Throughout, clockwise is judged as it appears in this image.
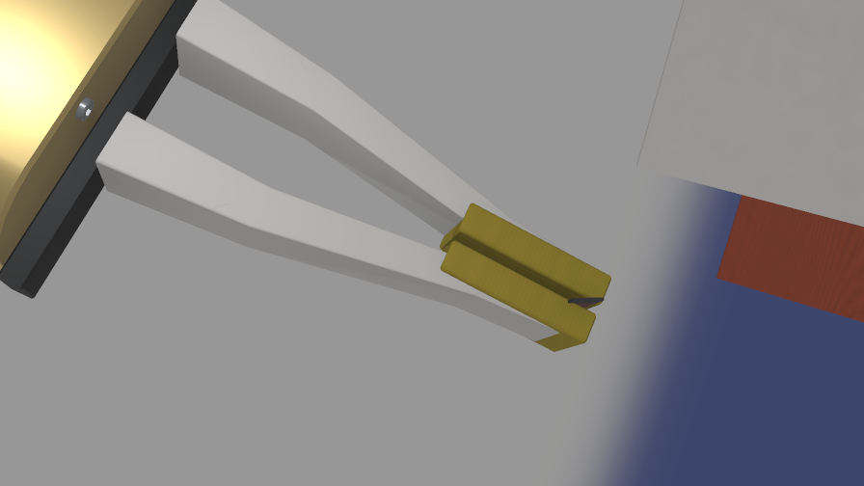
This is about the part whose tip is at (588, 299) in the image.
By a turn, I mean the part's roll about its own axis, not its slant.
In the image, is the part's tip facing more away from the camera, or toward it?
Toward
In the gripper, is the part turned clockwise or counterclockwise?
Counterclockwise
